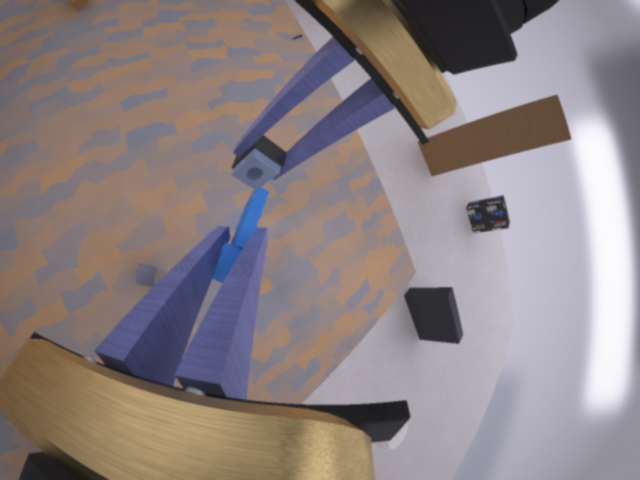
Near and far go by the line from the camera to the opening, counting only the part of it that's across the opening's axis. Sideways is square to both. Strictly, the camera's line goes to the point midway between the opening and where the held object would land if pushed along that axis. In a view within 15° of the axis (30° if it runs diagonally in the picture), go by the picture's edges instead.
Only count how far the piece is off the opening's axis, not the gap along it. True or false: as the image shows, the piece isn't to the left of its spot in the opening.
True
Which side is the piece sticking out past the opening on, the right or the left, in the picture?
right
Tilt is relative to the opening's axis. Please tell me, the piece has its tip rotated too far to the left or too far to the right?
Too far to the right.
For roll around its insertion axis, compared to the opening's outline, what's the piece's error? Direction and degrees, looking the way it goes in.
Counterclockwise 13°
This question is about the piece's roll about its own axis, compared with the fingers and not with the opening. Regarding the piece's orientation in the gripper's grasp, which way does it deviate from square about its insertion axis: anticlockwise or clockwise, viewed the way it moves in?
Clockwise
